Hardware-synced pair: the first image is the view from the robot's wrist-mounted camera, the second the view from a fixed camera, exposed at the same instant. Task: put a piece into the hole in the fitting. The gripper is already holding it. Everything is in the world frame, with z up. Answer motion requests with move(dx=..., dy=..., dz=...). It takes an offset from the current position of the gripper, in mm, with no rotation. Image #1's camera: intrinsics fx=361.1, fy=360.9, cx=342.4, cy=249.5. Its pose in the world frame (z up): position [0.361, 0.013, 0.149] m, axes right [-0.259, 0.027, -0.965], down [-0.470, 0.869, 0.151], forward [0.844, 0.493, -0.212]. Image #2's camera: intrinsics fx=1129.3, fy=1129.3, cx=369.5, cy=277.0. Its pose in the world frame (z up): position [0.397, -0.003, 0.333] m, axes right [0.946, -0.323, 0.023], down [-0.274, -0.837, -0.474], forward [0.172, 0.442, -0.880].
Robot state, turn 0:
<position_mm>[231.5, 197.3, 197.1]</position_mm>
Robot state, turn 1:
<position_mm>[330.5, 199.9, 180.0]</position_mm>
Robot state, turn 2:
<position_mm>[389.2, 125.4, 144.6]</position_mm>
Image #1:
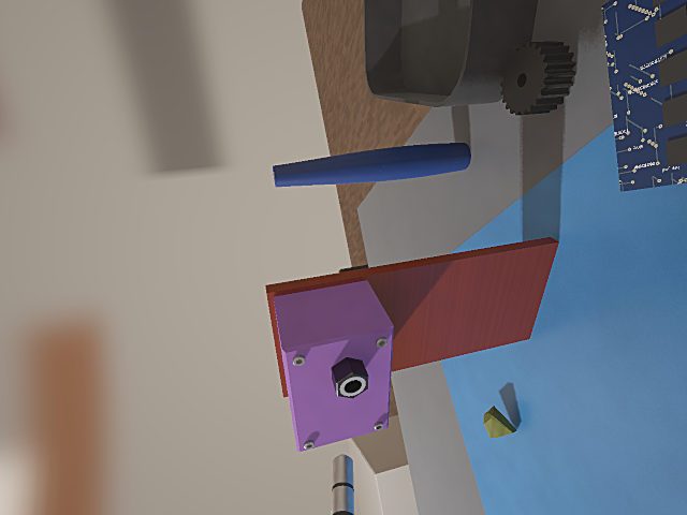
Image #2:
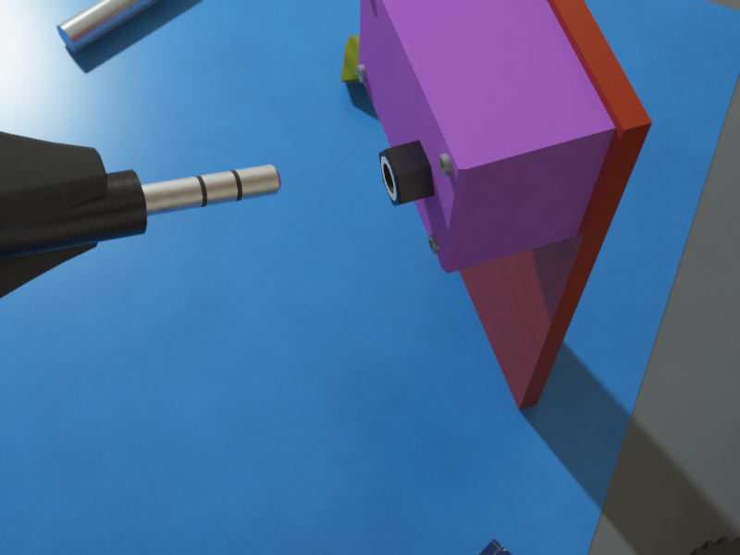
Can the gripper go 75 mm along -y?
move(dx=0.0, dy=-75.0, dz=0.0)
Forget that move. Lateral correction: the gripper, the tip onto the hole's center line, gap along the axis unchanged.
move(dx=0.0, dy=-0.7, dz=-10.6)
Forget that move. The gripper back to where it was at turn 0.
move(dx=-157.7, dy=71.9, dz=52.5)
